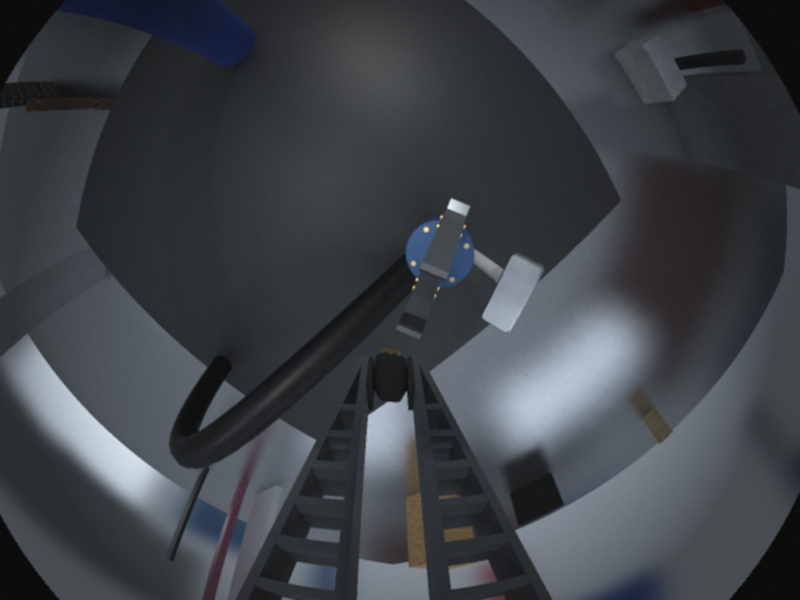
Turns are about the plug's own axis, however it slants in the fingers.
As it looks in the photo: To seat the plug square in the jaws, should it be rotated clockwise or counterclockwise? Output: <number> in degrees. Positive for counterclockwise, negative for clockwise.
10
